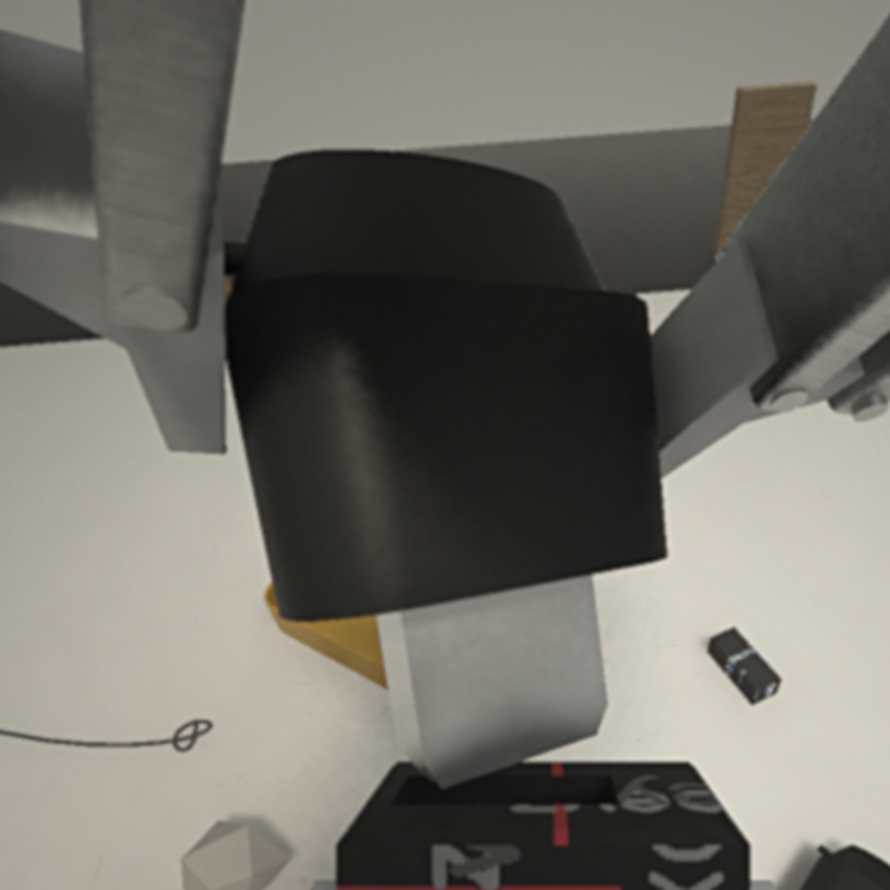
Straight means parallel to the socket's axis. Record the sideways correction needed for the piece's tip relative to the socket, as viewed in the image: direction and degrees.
Left, 8°
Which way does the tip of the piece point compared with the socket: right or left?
Right
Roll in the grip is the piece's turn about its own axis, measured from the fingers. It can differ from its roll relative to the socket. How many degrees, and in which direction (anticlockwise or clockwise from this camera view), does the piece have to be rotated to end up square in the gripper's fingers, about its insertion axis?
5°, clockwise
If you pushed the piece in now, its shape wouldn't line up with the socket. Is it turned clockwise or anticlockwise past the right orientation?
It's turned anticlockwise past it.
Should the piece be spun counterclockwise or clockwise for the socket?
Clockwise
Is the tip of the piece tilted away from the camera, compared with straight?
Yes
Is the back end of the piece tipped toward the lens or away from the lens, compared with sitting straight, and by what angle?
Toward the lens, 3°
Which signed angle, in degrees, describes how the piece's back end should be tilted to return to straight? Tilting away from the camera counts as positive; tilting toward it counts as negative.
+3°
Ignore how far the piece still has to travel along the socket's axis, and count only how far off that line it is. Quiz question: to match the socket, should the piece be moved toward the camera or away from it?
Toward it
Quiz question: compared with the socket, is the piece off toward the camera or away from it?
Away from it
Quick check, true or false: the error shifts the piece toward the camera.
False
